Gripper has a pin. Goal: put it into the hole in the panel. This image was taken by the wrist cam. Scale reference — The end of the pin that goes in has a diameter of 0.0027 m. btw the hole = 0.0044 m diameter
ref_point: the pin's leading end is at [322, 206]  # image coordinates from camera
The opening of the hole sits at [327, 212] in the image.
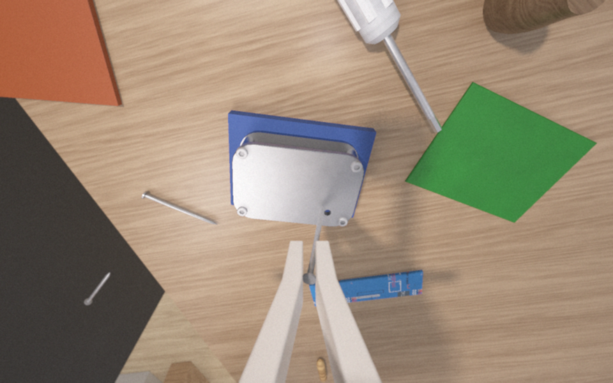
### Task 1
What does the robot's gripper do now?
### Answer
Swing the pin's tail end 9° to the right, pivoting on its leading end. Shift the pin 2.5 mm to the right and 5.0 mm further from the camera. Then guide it straight in.
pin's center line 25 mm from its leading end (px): [317, 234]
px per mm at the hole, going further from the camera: 1.4
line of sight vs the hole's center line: 36°
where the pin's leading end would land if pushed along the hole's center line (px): [322, 206]
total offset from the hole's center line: 5.5 mm
